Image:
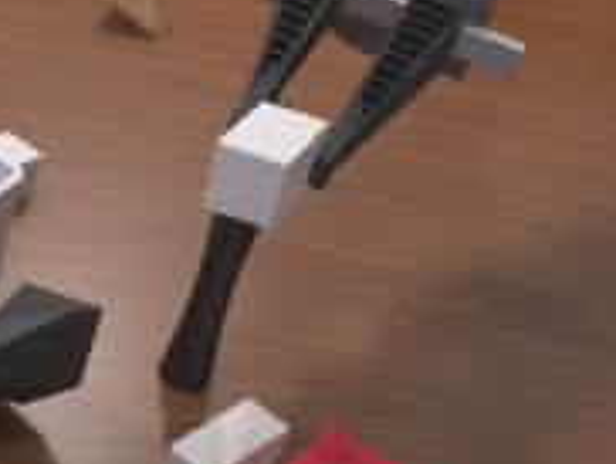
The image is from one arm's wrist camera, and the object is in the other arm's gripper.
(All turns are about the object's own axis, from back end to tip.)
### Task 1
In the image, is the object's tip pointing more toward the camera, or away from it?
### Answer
toward
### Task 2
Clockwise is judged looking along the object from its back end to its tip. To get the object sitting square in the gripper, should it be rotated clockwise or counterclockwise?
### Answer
counterclockwise
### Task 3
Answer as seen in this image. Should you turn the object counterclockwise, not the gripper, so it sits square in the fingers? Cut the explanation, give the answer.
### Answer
no
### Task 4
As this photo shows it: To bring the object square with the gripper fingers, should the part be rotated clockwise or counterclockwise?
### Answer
clockwise
